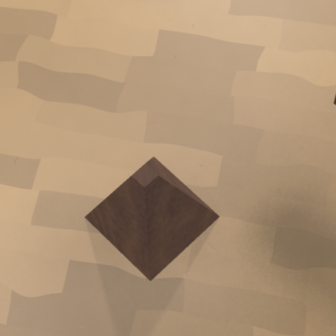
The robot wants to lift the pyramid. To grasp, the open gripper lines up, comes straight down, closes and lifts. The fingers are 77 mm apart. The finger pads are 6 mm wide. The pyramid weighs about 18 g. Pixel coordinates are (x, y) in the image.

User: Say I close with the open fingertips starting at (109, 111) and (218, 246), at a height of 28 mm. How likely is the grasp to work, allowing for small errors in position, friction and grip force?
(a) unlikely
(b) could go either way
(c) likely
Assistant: b
